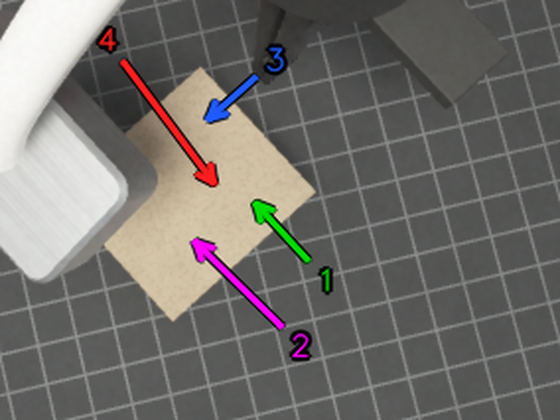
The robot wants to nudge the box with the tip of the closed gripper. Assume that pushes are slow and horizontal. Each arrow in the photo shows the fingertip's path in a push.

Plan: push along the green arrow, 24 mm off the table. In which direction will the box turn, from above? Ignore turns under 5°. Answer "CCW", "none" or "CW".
CCW
